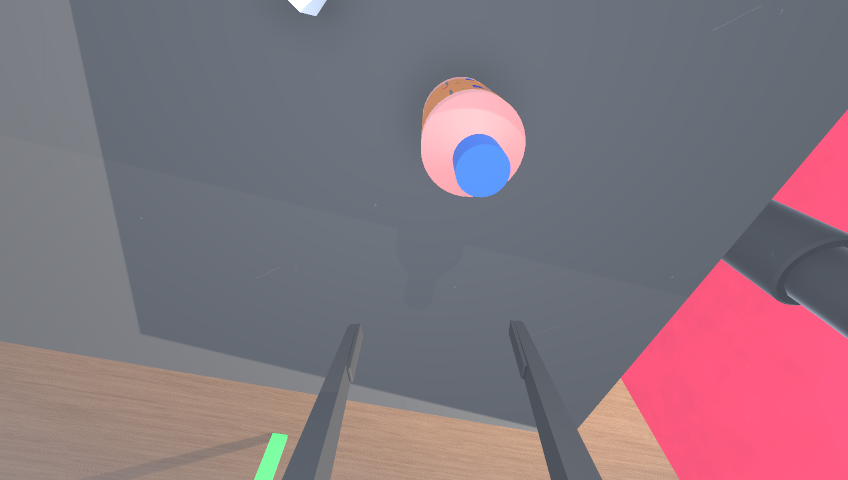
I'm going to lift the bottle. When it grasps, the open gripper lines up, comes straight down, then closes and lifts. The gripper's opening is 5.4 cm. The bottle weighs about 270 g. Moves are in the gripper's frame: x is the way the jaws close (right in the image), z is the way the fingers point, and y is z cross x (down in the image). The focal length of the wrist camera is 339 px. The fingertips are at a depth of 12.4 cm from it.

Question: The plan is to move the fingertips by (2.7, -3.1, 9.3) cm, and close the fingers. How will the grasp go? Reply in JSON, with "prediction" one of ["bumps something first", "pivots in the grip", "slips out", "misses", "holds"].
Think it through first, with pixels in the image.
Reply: Open fingertips: (430, 165) and (528, 162)
Their height above the table: 13.0 cm
Way in: clear.
The fingers overlap it by 1.7 cm from their tips.
Width at the pads: 2.7 cm
Once gripped, the pads press on it head-on.
Weight: about 270 g
Center of mass: (466, 132), 0.1 cm horizontally from the middle of where it's gripped
The pads can hold that.
Answer: {"prediction": "holds"}
